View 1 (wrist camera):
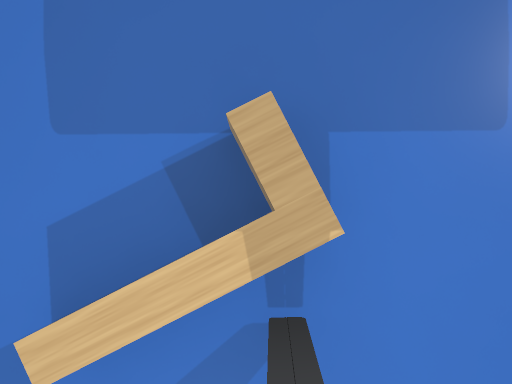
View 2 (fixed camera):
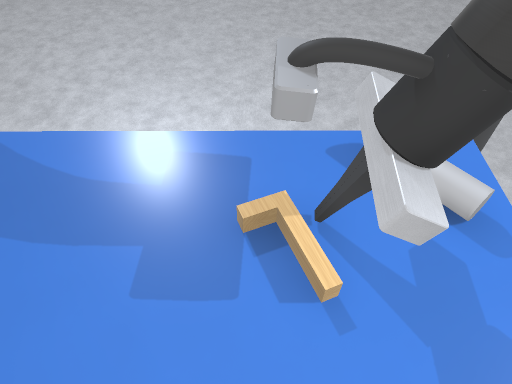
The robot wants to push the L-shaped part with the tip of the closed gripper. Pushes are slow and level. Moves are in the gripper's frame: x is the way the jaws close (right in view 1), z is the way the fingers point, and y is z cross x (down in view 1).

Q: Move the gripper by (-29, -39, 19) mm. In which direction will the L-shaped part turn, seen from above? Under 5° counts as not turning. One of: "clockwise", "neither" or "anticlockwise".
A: anticlockwise
